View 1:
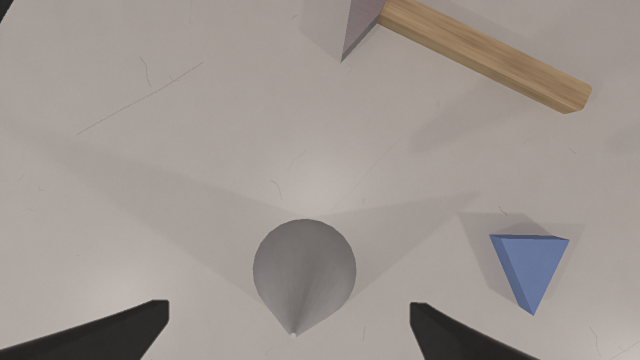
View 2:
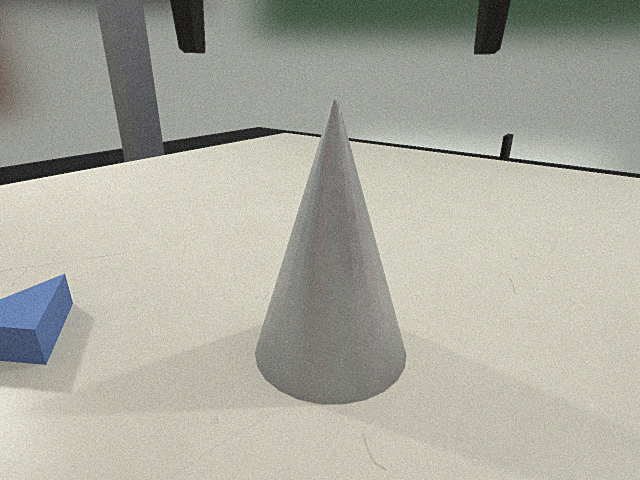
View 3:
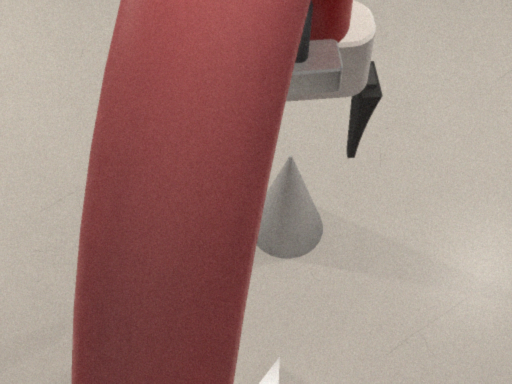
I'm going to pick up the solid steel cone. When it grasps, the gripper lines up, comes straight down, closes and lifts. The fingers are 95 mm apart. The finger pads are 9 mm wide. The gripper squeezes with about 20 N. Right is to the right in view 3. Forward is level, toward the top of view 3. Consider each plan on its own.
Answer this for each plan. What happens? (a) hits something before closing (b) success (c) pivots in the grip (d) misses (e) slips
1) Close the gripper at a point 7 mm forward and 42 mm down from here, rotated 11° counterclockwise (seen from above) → e
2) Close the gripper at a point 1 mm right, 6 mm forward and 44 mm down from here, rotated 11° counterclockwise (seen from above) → e
